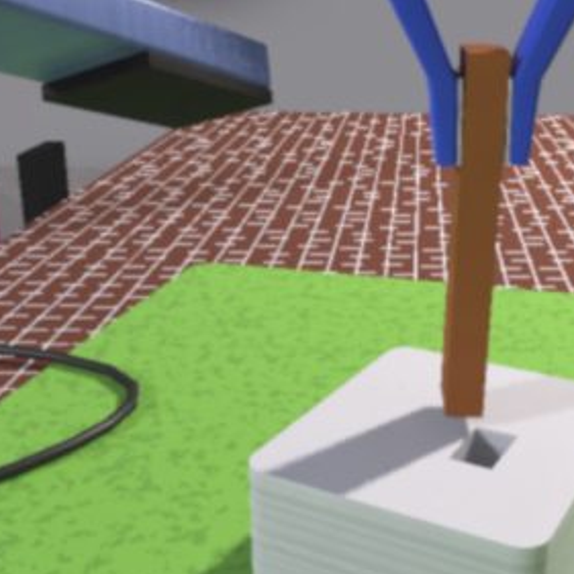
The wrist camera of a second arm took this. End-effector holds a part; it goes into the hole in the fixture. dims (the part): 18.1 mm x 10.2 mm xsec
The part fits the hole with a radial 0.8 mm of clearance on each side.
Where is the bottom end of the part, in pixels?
[461, 401]
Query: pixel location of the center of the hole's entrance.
[483, 446]
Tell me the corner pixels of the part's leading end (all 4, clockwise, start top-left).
[440, 386], [475, 387], [483, 417], [445, 417]
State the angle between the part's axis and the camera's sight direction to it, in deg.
63
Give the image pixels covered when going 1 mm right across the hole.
3.8
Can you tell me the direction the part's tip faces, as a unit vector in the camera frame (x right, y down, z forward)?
[-0.02, 0.93, 0.36]
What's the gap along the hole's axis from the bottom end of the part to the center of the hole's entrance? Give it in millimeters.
4.1 mm
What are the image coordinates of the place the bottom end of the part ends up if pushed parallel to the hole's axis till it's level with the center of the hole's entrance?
[460, 415]
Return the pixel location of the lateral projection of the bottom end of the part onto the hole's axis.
[484, 432]
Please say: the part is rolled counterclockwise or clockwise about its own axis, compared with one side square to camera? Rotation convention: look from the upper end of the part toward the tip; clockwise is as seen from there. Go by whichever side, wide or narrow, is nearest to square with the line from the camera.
Counterclockwise
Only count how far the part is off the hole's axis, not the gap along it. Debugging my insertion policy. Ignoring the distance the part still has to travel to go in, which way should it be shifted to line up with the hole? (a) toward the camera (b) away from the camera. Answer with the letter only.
a
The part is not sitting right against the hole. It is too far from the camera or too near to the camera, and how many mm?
Too far from the camera, by 17.6 mm.
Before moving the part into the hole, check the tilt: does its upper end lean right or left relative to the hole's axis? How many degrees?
1° right
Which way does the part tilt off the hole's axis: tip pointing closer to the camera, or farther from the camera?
Farther
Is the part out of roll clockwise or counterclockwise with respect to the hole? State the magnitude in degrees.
28° counterclockwise
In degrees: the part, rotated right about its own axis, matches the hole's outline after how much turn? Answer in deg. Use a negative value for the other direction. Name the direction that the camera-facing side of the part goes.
-28
